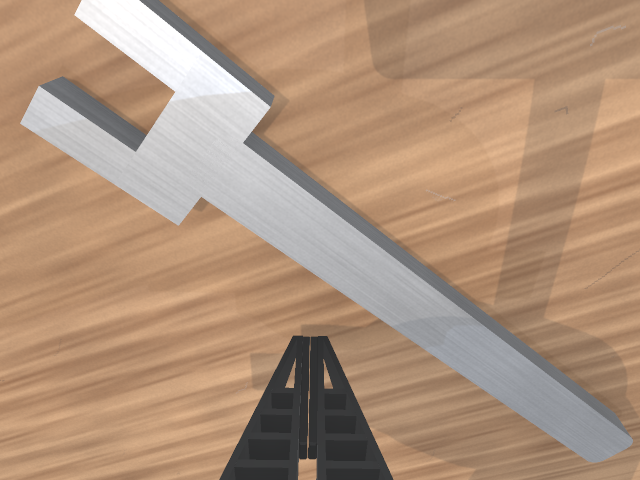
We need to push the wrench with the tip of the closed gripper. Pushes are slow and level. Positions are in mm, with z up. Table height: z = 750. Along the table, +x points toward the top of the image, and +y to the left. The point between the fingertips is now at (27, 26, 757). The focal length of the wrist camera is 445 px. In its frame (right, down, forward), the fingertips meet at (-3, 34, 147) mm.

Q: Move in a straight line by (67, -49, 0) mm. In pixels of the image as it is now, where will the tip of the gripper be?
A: (498, 147)

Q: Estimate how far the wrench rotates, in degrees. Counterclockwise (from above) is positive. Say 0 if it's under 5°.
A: -21
